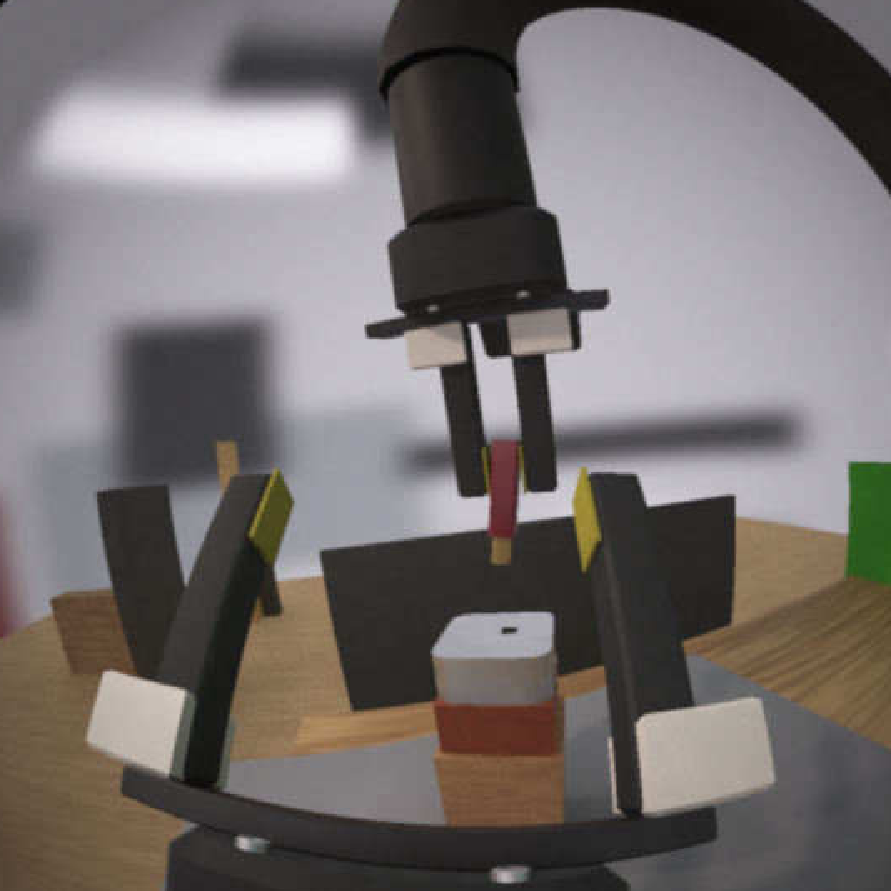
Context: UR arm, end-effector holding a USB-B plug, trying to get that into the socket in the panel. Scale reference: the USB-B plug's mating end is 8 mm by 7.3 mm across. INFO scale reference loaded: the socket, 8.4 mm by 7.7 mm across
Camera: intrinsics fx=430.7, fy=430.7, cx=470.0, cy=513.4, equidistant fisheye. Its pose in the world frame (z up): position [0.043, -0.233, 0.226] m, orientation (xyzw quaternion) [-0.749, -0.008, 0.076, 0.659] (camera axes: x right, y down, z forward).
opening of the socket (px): [509, 630]
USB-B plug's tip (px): [500, 561]
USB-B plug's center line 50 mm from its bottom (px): [507, 448]
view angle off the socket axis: 67 deg
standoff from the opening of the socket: 36.6 mm
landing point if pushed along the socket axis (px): [507, 636]
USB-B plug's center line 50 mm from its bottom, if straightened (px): [489, 448]
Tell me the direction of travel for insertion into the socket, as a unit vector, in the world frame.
[0.00, 0.00, -1.00]
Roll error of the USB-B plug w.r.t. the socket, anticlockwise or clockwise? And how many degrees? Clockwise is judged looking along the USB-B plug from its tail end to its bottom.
Unclear from this view: probably between 37 deg clockwise and 7 deg anticlockwise. A closer look or another angle would help.
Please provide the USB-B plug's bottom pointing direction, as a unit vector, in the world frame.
[-0.15, 0.01, -0.99]
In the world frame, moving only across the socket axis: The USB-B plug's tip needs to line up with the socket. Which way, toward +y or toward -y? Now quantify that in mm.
+y, 7.5 mm
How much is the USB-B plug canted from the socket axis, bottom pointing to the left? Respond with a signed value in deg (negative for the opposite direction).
9
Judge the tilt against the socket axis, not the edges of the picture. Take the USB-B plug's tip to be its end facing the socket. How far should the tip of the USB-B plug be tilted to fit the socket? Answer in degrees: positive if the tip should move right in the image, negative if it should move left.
+9°
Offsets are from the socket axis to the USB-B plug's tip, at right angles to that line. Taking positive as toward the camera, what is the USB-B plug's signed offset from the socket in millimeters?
+7.4 mm
